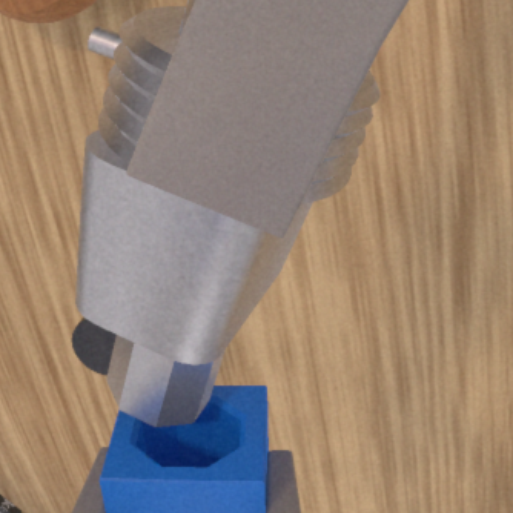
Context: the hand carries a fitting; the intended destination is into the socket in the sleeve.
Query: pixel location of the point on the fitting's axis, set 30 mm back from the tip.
(195, 257)
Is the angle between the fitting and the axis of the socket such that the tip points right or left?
Left
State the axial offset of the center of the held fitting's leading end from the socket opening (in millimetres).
2.9 mm
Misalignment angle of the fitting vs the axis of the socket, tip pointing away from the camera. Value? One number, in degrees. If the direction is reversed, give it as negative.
4.0
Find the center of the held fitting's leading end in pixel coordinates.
(157, 394)
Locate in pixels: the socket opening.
(188, 429)
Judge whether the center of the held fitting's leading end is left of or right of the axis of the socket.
Left
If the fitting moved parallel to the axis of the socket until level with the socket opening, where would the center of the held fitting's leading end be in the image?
(158, 406)
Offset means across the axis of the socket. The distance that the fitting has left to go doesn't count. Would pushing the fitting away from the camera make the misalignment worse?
Yes
